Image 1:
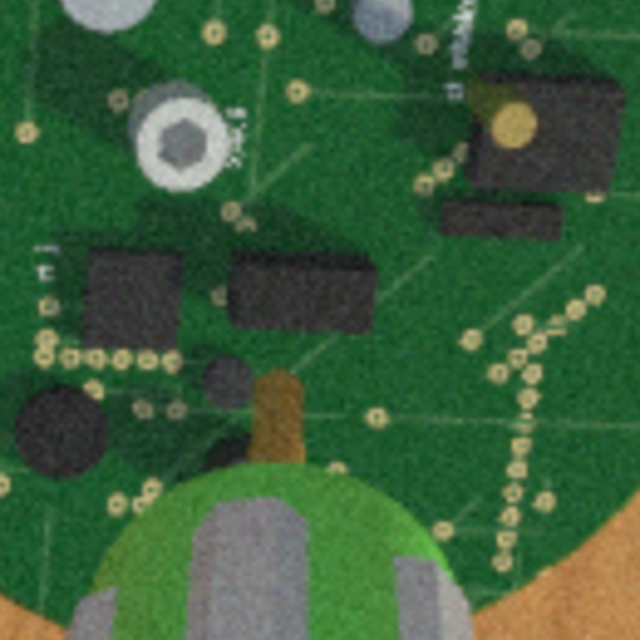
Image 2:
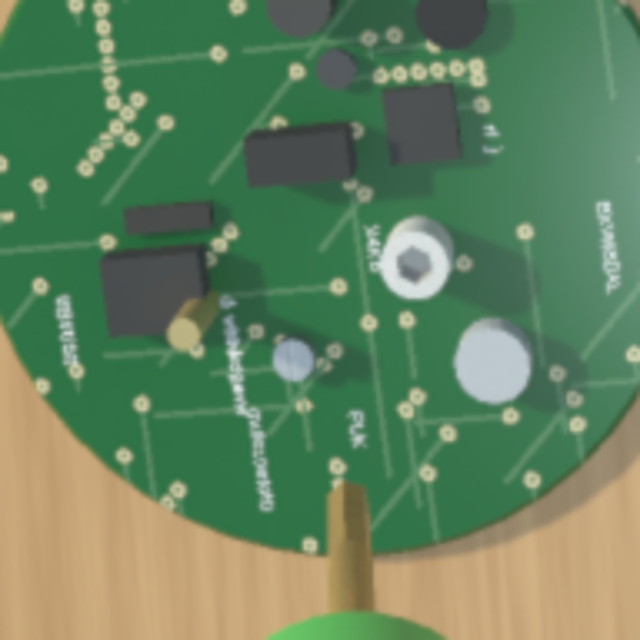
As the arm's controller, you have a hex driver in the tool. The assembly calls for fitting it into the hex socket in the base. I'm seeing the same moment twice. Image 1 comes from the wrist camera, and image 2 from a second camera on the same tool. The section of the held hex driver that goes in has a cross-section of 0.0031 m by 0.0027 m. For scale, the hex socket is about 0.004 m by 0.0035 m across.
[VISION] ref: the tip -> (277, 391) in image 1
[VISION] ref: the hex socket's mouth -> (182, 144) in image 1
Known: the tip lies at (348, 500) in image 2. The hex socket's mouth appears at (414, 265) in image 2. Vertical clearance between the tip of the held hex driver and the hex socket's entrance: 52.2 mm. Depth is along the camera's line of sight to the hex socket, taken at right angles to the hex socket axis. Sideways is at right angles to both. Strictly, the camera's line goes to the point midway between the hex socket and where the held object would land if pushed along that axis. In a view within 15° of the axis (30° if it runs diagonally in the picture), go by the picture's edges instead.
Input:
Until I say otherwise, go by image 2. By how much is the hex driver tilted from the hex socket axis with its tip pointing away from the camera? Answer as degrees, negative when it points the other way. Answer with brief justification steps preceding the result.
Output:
Tip at (348, 500)
10 mm back along its center line: (349, 563)
If it were straight, that would be at (323, 566)
The difference has a component of 12.3 px towards the camera
At about 14.19 px/mm, that's 12.3 / 14.19 = 0.9 mm
Its tail end leans asin(0.9 / 10) = 5° that way, so its tip points away from the camera
=> 5

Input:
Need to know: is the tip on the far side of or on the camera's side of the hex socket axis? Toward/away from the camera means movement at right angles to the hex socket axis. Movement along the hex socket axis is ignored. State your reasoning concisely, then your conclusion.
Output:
Image 2: tip at (348, 500), hex socket at (414, 265)
Image 1: tip at (277, 391), hex socket at (182, 144)
Let g be the gap along the axis, d the offset away from image 2's camera, and s the offset to the right in image 2
s ≈ 1.9 mm
In image 2 it looks 17.0 mm out along the axis: 0.34 g + 0.94 d - 0.01 s = 17.0
In image 1 it looks 15.0 mm out along the axis: 0.31 g - 0.46 d - 0.83 s = 15.0
Solving: g = 52.3 mm, d = -0.8 mm
=> Camera's side

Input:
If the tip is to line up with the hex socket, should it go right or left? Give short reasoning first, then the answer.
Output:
Tip at (348, 500), hex socket at (414, 265)
Gap along the axis ≈ 52.2 mm
Pushed straight in, it lands at (435, 264)
Its miss has a component of 19.5 px right
Scale that way ≈ 10.13 px/mm
Offset = 19.5 / 10.13 = 1.9 mm
=> Left

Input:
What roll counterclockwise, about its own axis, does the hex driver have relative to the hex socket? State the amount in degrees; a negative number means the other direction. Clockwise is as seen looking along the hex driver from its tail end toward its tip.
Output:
5
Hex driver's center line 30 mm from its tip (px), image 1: (274, 595)
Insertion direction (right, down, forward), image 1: [-0.11, -0.48, 0.87]
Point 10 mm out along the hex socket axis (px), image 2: (400, 300)
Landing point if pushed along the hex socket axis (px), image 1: (154, 141)

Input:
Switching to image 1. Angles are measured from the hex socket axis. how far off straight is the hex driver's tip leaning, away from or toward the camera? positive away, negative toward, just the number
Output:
+5°

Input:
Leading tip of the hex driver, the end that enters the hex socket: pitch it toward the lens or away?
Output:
Toward the lens

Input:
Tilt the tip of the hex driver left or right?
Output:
Left

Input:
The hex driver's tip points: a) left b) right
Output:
b
